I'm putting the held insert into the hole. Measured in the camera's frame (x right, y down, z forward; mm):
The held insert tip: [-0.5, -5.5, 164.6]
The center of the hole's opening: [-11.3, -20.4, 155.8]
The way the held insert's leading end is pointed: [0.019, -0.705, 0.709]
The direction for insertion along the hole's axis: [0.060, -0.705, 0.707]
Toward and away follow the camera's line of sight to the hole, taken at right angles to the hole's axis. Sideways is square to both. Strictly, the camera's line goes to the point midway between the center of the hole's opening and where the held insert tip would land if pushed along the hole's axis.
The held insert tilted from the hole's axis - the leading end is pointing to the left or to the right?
left

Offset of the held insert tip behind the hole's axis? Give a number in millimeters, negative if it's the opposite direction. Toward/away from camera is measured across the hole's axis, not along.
15.3

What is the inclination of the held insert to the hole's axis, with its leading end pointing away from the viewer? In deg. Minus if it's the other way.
0

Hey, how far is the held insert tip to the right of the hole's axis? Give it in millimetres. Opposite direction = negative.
13.1
